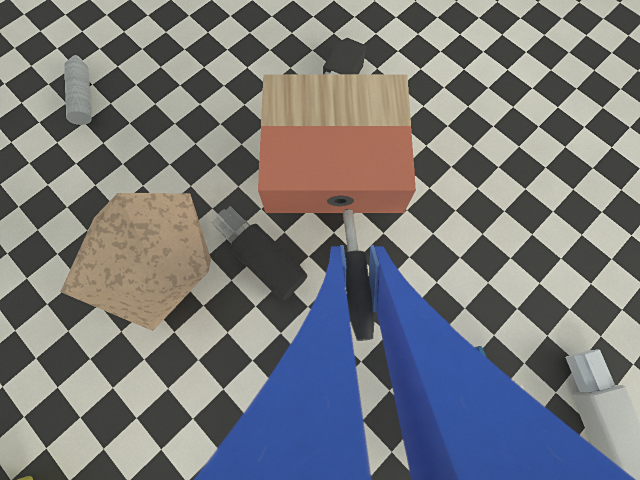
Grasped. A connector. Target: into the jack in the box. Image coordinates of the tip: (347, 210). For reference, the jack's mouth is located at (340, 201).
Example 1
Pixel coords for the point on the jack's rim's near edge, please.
(340, 198)
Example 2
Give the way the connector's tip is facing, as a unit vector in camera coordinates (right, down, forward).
[-0.10, -0.93, 0.36]
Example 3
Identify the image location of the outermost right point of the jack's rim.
(346, 200)
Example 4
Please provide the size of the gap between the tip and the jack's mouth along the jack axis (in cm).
0.3 cm
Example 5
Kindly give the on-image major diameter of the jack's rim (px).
12 px
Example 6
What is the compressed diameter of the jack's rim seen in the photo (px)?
5 px
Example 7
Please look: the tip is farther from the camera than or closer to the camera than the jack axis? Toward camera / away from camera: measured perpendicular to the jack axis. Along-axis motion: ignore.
farther
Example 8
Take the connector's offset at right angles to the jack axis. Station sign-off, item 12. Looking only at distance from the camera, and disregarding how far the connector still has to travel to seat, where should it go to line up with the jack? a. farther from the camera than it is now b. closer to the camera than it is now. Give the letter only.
b
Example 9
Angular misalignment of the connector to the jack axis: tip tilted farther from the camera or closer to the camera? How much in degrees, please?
farther, 3 degrees
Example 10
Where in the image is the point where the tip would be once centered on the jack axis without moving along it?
(340, 209)
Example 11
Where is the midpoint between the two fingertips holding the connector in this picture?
(356, 266)
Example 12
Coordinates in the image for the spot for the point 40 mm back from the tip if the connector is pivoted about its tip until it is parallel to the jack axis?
(349, 315)
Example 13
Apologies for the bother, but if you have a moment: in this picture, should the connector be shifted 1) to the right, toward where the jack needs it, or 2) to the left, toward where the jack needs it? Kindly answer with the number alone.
2
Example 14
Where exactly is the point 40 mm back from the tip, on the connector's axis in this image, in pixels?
(361, 313)
